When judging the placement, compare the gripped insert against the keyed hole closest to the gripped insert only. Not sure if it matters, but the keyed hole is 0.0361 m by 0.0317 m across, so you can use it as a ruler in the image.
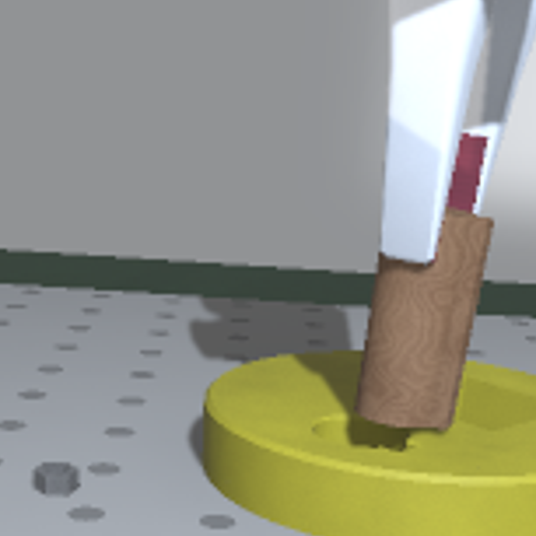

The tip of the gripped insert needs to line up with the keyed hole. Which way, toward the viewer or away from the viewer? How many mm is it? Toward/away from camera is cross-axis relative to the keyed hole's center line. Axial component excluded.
Hard to tell from this view: somewhere between 20 mm toward and 4 mm toward. A closer look or another angle would help.
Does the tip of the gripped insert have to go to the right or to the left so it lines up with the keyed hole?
left
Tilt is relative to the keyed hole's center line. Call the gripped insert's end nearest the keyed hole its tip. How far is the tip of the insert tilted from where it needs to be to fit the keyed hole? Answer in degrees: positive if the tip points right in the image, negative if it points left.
-3.0°
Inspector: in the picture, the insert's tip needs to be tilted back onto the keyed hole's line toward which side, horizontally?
Right
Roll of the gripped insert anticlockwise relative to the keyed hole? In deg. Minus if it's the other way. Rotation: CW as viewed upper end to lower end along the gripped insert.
20.0
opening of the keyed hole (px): (361, 430)
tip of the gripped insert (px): (396, 414)
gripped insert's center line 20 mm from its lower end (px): (407, 353)
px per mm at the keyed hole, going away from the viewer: 0.9
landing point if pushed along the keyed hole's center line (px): (394, 424)
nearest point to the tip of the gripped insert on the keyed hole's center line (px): (362, 420)
